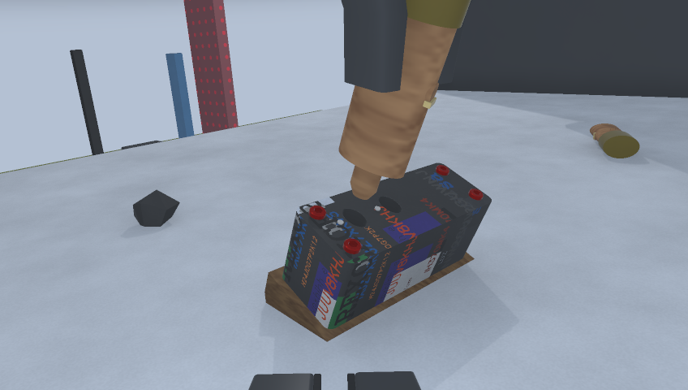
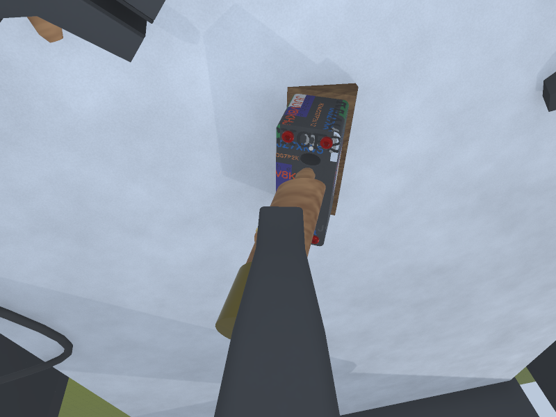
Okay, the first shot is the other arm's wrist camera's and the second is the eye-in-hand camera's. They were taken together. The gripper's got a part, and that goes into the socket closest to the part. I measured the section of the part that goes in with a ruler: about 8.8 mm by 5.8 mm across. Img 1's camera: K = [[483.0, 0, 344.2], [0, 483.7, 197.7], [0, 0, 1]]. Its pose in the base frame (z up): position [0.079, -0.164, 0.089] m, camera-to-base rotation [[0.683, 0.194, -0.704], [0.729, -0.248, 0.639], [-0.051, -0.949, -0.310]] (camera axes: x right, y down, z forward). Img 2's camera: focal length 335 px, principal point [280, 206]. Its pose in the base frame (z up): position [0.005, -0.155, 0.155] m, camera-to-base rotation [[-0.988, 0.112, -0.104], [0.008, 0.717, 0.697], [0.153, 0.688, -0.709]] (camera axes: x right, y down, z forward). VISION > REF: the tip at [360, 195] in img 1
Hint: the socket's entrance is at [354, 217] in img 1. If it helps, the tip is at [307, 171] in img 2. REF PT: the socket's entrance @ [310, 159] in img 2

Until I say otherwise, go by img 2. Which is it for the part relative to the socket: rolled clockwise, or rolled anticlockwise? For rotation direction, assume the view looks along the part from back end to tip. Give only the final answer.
Anticlockwise

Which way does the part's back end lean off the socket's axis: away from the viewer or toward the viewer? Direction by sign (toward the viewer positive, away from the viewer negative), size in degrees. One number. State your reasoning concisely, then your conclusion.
Tip at [307, 171]
20 mm back along its center line: [296, 201]
If it were straight, that would be at [296, 201]
The difference has a component of 0.0 px away from the viewer
At about 1.83 px/mm, that's 0.0 / 1.83 = 0.0 mm
Its back end leans asin(0.0 / 20) = 0° that way
Answer: 0

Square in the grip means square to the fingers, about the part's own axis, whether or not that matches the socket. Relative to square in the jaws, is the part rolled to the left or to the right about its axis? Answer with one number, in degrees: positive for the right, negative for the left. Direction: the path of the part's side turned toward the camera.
-24
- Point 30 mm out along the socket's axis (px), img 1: [379, 136]
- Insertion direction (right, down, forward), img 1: [-0.22, 0.79, 0.57]
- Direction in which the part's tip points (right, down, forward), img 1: [-0.22, 0.79, 0.57]
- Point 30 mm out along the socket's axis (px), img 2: [294, 203]
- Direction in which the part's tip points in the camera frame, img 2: [0.26, -0.67, 0.70]
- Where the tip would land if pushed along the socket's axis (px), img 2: [310, 159]
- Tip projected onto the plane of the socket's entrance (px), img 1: [354, 216]
